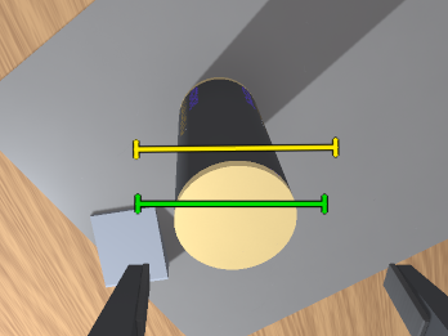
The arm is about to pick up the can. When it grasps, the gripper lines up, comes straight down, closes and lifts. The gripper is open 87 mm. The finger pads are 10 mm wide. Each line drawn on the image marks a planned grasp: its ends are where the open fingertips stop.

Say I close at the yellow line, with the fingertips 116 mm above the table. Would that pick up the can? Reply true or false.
false
